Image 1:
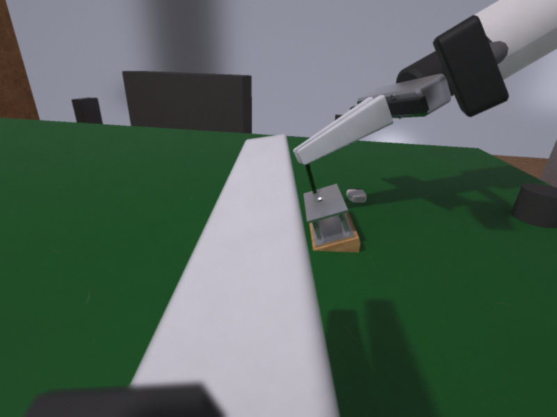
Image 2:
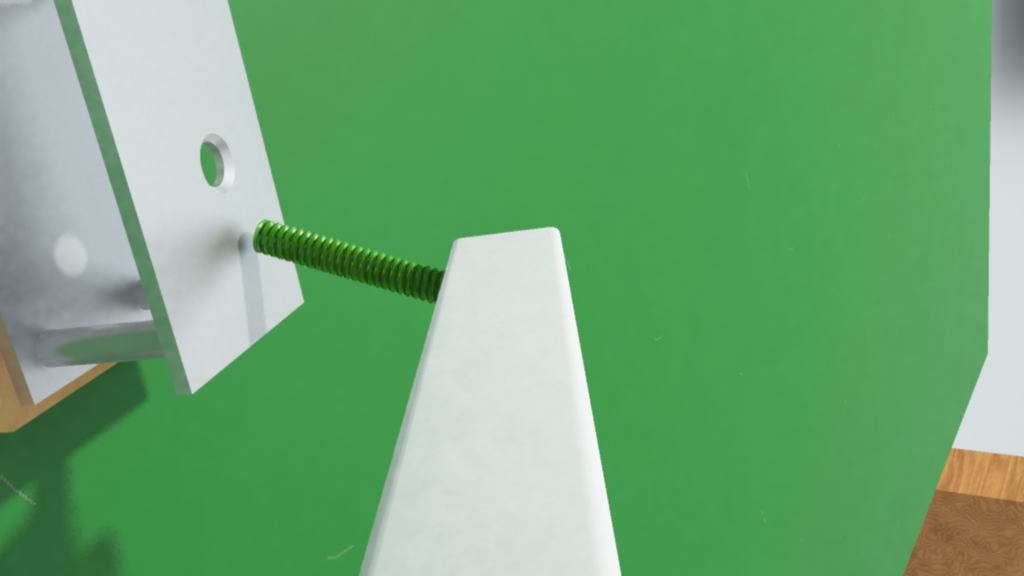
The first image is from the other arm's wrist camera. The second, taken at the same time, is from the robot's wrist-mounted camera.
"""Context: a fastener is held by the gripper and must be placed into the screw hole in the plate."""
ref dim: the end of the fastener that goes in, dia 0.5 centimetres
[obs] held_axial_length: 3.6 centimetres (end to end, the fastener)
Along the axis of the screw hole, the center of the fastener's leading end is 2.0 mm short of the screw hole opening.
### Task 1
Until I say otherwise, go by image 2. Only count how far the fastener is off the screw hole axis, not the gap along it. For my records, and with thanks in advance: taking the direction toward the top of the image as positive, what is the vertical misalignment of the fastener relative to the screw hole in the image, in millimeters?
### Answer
-10.3 mm

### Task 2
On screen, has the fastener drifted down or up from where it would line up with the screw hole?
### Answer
Down

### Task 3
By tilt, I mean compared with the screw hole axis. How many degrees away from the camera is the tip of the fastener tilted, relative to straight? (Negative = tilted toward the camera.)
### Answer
-3°

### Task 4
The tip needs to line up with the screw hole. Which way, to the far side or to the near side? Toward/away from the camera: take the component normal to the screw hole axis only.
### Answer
Near side

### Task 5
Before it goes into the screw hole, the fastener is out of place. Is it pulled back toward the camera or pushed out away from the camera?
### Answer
Pushed out
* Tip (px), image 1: [315, 193]
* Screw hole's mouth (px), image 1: [319, 199]
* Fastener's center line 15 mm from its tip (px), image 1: [310, 177]
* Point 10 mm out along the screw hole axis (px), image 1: [316, 189]
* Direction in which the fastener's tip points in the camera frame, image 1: [0.27, 0.96, 0.03]
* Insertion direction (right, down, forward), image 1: [0.32, 0.86, 0.39]
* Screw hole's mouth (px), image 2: [217, 163]
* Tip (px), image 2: [260, 235]
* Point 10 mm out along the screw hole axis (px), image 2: [285, 153]
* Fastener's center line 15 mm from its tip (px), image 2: [361, 264]
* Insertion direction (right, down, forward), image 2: [-0.96, 0.09, 0.25]
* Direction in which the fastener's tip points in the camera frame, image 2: [-0.95, -0.27, 0.14]
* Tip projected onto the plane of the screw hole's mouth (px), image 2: [247, 237]
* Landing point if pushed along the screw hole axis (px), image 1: [315, 195]

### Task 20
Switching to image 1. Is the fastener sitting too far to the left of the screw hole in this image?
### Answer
Yes

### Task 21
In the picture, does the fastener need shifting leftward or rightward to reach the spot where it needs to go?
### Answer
It needs shifting rightward.
